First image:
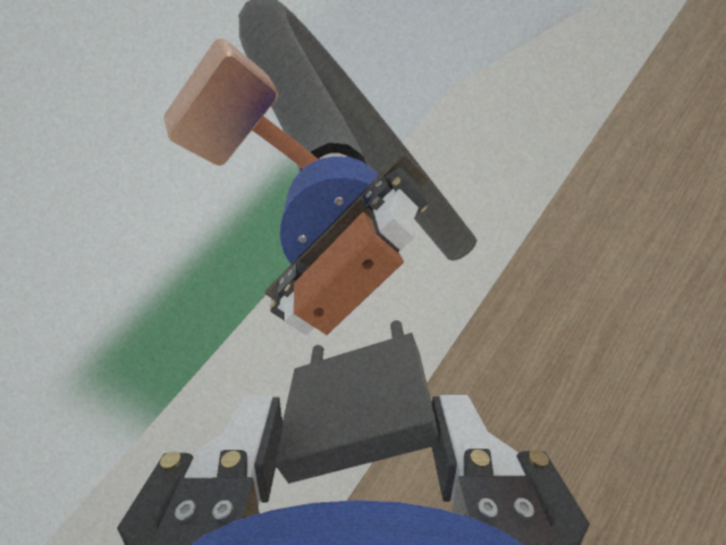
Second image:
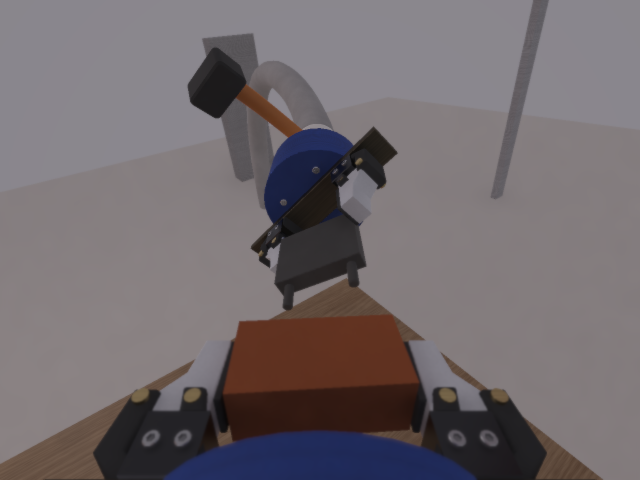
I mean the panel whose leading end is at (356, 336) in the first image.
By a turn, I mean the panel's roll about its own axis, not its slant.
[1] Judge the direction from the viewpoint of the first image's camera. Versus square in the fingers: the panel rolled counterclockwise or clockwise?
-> counterclockwise
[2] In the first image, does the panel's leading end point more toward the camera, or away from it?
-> away
